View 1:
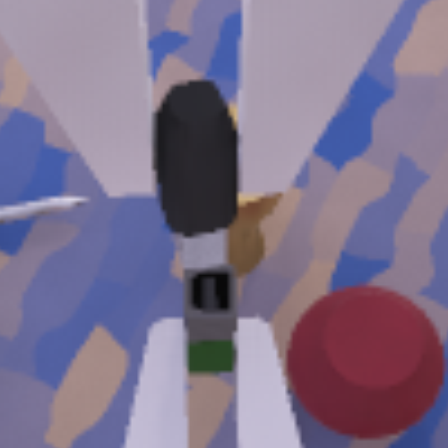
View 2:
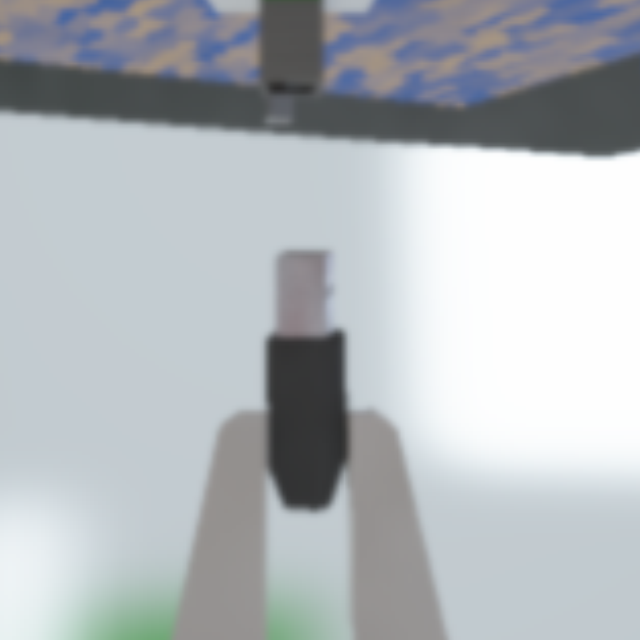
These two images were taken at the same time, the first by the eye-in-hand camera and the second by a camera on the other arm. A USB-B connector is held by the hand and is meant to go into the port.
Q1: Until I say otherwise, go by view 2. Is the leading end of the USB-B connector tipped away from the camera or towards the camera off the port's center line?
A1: Towards
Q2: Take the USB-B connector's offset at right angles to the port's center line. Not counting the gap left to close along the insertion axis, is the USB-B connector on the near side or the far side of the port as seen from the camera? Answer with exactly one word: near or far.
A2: near
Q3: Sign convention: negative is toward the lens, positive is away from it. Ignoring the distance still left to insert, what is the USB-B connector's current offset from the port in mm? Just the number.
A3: -3.1
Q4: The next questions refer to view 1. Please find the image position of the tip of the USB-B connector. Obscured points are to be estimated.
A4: (198, 249)
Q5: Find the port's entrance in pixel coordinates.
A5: (210, 291)
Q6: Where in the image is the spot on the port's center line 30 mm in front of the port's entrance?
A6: (210, 221)
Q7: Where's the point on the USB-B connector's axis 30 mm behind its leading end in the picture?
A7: (196, 132)
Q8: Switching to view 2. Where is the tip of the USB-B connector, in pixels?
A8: (305, 252)
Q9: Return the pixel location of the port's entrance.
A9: (291, 89)
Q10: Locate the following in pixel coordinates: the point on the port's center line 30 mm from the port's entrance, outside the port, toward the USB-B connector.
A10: (292, 281)
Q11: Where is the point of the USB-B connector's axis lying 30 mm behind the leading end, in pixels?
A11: (307, 455)
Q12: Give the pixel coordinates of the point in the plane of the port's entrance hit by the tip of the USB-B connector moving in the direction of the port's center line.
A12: (304, 84)
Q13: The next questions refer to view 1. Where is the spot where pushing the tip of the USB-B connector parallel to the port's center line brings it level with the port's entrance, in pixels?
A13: (199, 306)
